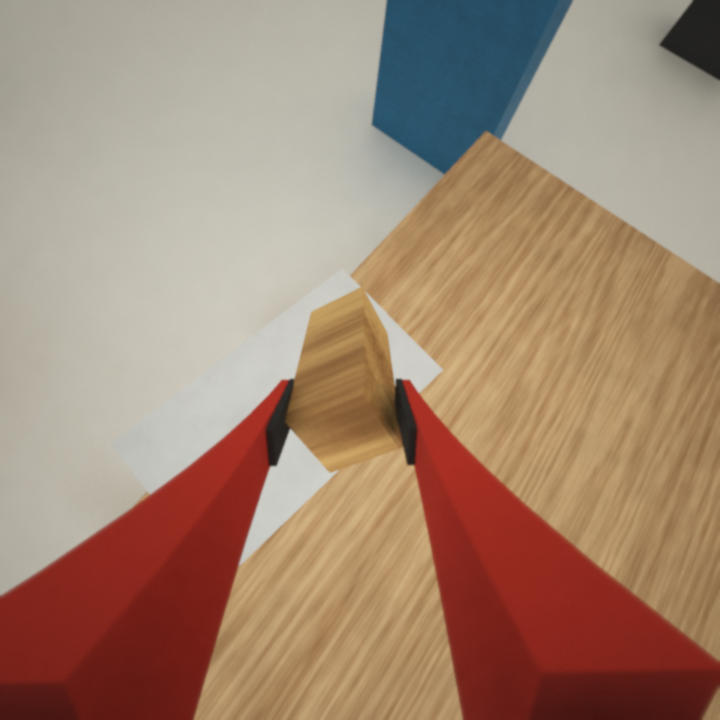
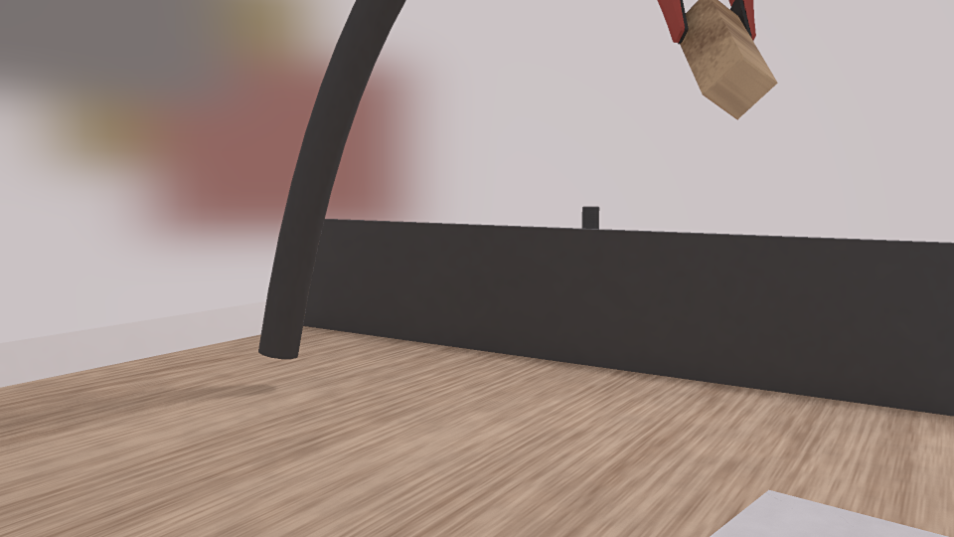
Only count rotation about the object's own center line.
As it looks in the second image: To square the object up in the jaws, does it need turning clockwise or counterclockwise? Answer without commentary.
counterclockwise

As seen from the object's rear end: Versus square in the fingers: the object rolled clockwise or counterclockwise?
counterclockwise

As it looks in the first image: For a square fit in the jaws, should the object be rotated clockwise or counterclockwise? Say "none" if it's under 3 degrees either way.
clockwise

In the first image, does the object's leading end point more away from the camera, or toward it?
away
